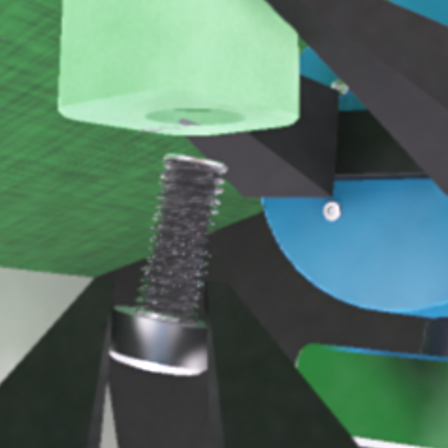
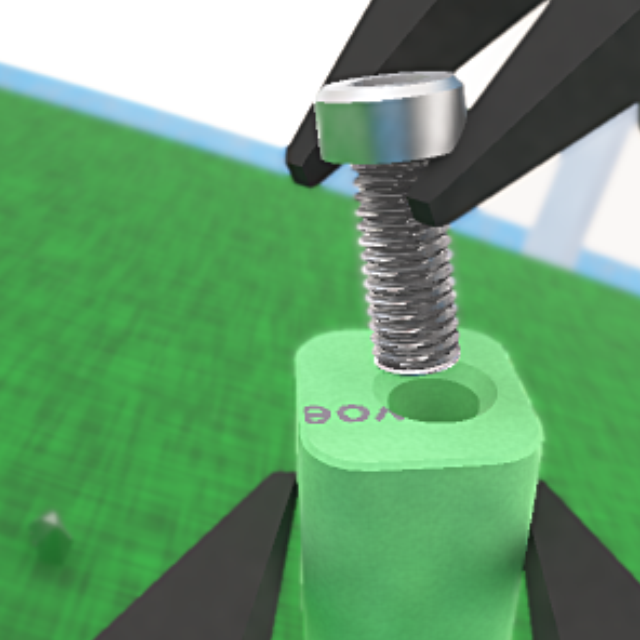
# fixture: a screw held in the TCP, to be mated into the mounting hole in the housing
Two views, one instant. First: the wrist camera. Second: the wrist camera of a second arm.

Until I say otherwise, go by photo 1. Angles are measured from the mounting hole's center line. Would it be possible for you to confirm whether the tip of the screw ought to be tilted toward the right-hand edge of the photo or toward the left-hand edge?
It ought to be tilted toward the left-hand edge.
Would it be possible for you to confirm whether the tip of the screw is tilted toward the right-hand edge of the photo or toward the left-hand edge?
It is tilted toward the right-hand edge.
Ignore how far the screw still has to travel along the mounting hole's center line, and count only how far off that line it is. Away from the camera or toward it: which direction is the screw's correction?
Toward the camera.
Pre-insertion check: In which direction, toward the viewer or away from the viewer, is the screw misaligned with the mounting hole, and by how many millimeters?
Away from the viewer, 4 mm
